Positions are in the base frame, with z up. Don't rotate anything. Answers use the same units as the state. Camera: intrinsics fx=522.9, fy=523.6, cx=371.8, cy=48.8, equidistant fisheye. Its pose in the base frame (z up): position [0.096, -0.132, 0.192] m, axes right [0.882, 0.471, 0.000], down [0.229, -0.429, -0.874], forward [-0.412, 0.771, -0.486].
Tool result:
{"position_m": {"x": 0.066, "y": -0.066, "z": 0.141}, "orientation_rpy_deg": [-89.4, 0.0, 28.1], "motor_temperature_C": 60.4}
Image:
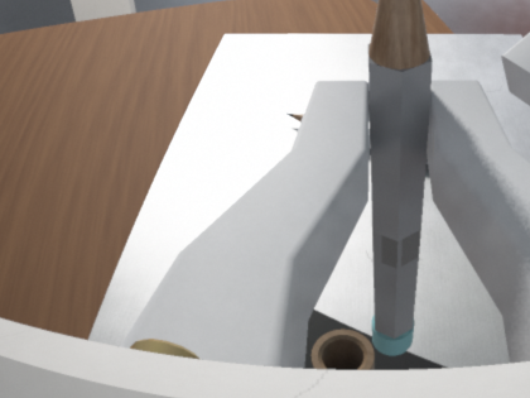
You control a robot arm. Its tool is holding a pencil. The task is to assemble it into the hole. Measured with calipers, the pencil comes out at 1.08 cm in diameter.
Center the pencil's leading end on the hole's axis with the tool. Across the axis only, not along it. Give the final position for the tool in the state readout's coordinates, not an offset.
{"x": 0.055, "y": -0.073, "z": 0.141}

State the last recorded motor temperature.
60.4 C
